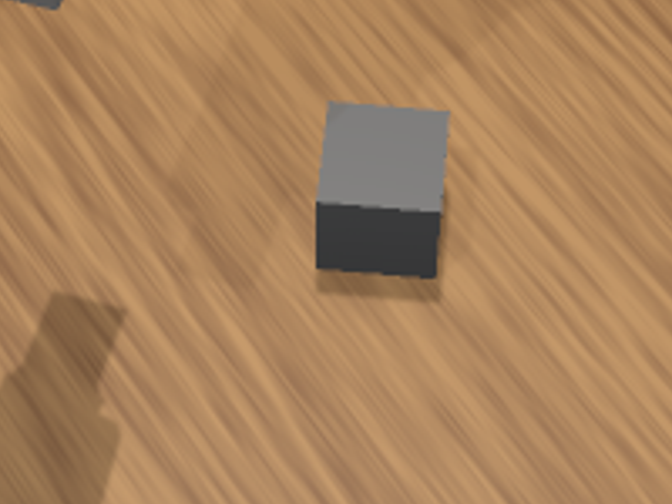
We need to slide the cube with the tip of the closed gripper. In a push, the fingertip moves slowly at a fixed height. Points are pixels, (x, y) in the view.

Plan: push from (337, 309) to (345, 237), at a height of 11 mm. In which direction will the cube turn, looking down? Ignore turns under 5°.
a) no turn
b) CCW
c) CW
c
